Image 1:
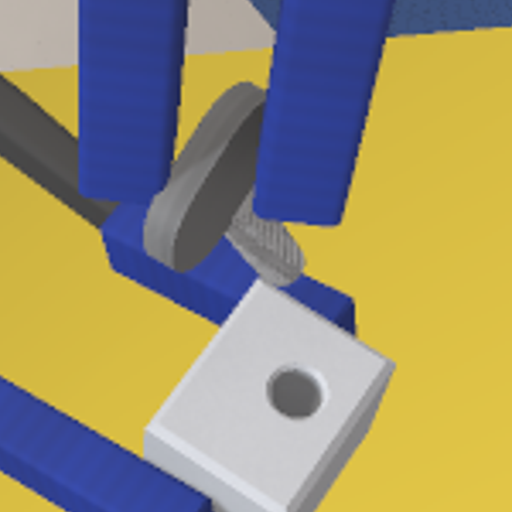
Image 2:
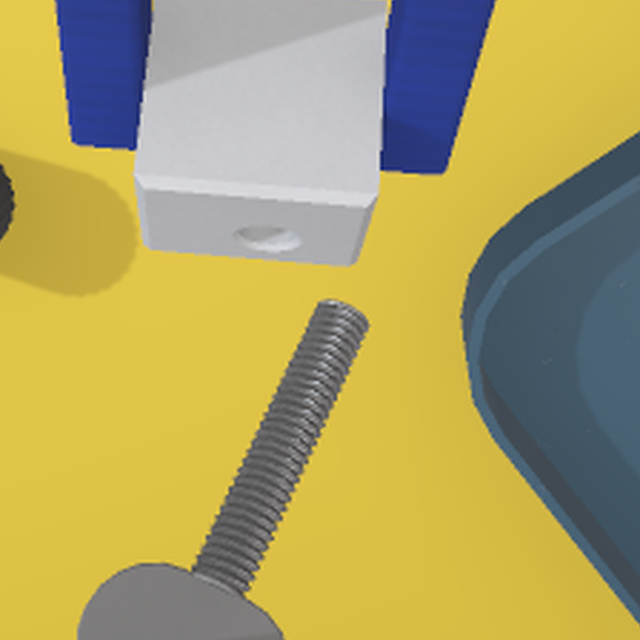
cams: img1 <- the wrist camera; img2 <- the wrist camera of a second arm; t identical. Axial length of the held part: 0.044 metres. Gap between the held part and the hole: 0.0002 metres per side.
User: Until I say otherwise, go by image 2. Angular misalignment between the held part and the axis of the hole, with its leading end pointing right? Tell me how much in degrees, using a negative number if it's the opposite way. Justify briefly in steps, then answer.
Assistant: Leading end at (343, 314)
30 mm back along its center line: (217, 584)
If it were straight, that would be at (327, 620)
The difference has a component of 111.8 px left
At about 10.83 px/mm, that's 111.8 / 10.83 = 10.3 mm
Its back end leans asin(10.3 / 30) = 20° that way, so its leading end points right
=> +20
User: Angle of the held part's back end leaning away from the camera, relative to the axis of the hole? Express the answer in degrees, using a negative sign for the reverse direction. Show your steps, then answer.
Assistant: If it were straight, the held part would be seen about 72° from end-on
It's seen about 66° from end-on
Its back end leans 72 - 66 = 6° towards the camera, so its leading end points away from the camera
=> -6
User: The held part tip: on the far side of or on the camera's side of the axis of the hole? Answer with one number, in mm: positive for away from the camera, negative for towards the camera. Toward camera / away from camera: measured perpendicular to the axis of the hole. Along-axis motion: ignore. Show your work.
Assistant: Image 2: leading end at (343, 314), hole at (267, 238)
Image 1: leading end at (281, 263), hole at (297, 391)
Let g be the gap along the axis, d the offset away from image 2's camera, and s the offset to the right in image 2
s ≈ 8.7 mm
In image 2 it looks 7.1 mm out along the axis: 0.93 g + 0.36 d - 0.01 s = 7.1
In image 1 it looks -6.1 mm across the axis (right is positive): 0.96 d + 0.26 s = -6.1
Solving: g = 11.1 mm, d = -8.7 mm
=> -8.7
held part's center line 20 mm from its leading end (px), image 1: (248, 221)
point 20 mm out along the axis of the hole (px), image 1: (317, 322)
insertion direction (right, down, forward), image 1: [-0.06, 0.47, 0.88]
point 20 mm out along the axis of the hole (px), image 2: (253, 413)
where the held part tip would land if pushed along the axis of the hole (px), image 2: (349, 214)
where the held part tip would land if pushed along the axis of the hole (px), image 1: (272, 303)
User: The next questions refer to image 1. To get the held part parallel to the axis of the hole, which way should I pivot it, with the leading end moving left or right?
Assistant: left
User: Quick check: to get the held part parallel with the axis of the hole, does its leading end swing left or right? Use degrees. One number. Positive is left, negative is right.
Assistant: +12
